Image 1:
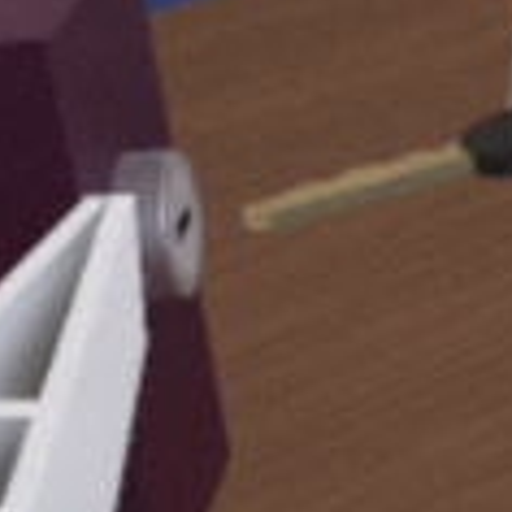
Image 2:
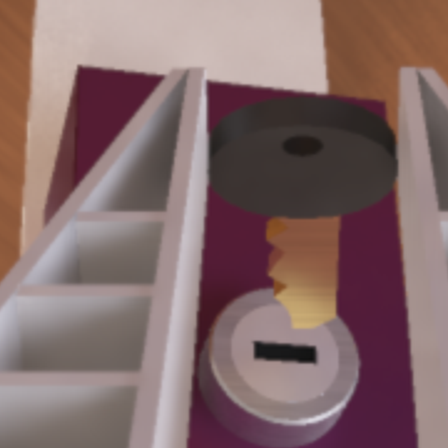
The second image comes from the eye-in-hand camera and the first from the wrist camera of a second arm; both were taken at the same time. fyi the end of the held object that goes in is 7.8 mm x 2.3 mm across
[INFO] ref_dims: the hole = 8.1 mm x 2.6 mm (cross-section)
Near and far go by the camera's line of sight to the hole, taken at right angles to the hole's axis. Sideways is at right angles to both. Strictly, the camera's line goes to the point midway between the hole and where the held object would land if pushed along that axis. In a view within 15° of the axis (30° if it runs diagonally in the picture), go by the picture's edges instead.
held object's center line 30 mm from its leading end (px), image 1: (470, 154)
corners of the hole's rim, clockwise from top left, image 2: (253, 341), (316, 346), (317, 364), (253, 359)
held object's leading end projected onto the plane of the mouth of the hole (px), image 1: (183, 223)
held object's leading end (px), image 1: (245, 218)
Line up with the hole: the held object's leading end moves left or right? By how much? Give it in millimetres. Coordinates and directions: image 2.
left, 0.1 mm
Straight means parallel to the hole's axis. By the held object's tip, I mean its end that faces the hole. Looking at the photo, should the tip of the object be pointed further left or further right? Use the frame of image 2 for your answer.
It should be pointed further left.
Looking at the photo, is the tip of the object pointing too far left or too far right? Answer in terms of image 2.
It's pointing too far right.
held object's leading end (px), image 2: (302, 319)
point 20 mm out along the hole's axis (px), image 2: (327, 266)
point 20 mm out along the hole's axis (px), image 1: (336, 210)
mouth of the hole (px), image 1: (183, 223)
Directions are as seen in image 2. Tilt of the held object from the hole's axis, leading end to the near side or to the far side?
far side
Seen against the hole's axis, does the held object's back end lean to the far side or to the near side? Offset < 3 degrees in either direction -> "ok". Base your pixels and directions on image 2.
near side
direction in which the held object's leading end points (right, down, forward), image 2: [0.00, 0.52, 0.86]
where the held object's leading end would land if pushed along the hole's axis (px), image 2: (286, 352)
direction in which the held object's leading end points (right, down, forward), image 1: [-0.96, 0.28, -0.05]
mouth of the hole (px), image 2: (285, 352)
